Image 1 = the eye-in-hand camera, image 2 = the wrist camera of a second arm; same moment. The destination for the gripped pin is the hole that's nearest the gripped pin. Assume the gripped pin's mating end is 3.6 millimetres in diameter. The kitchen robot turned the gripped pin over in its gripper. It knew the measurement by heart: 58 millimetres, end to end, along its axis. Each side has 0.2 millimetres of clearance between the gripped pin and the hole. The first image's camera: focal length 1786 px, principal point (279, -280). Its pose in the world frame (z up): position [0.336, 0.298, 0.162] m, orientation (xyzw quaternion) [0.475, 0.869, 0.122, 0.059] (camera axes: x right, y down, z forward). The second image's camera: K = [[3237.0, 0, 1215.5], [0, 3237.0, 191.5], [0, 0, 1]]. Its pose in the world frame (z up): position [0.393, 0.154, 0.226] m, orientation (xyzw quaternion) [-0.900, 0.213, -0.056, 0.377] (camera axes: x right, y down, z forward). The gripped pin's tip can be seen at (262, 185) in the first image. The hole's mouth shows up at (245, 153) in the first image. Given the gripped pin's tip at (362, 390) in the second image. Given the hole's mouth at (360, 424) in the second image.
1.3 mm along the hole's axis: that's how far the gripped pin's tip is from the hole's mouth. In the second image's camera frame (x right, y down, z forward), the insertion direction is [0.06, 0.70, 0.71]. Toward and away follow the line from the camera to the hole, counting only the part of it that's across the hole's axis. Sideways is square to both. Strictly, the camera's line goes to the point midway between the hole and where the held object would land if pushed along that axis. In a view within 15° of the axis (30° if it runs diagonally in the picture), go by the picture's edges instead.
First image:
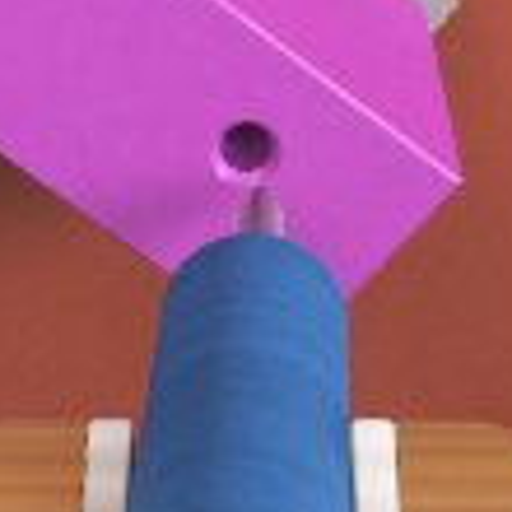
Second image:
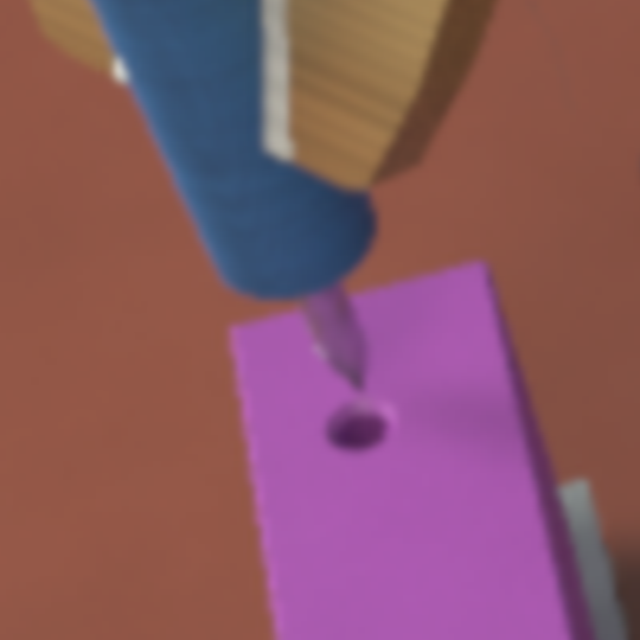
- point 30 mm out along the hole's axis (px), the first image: (243, 406)
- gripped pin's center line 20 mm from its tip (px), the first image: (252, 329)
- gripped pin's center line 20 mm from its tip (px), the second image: (290, 224)
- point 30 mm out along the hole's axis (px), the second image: (255, 147)
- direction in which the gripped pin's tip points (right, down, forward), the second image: [0.06, 0.65, 0.76]
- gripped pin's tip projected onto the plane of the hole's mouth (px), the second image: (366, 401)
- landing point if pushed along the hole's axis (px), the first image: (262, 177)
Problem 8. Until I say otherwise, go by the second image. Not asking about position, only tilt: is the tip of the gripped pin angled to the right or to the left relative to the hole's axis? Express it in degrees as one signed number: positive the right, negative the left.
2
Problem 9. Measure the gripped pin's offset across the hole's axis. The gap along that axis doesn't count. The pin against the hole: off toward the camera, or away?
away
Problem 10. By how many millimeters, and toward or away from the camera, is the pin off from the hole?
2 mm away from the camera.
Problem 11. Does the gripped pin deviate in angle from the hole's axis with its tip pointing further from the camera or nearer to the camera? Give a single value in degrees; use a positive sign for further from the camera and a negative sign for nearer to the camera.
4
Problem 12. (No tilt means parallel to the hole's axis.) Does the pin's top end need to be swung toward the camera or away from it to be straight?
The top end needs to be swung away from the camera.
